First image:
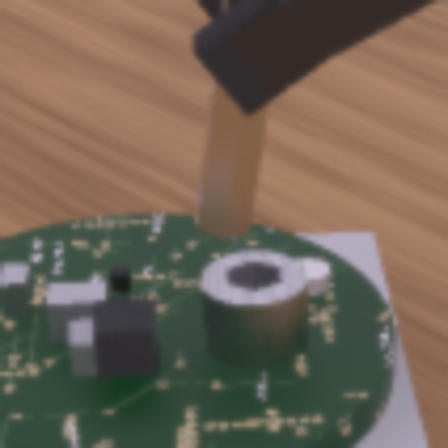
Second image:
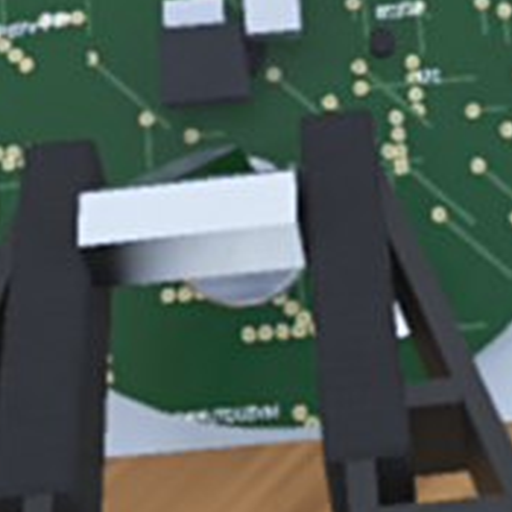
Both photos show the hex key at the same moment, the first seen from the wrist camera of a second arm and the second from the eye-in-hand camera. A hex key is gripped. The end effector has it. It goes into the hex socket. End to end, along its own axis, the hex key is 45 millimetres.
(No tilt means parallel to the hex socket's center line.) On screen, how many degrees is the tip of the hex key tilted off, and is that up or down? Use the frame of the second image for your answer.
10°, up

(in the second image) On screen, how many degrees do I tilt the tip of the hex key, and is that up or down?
10°, down

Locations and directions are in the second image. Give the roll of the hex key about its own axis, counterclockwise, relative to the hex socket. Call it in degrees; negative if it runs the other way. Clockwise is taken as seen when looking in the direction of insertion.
1

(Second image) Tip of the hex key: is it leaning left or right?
Right.

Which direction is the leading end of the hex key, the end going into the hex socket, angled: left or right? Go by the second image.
right

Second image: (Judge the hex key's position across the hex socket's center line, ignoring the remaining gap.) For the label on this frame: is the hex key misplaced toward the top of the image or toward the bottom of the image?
Top
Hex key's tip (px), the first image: (221, 226)
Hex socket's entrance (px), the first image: (254, 275)
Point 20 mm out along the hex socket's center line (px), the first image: (248, 160)
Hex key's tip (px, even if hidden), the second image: (223, 184)
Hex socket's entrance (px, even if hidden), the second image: (237, 229)
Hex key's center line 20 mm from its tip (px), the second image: (188, 205)
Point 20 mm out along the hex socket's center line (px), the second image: (220, 220)
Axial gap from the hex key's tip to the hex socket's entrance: 9 mm
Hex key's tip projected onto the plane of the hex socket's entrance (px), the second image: (230, 189)
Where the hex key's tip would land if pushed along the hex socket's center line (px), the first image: (225, 278)
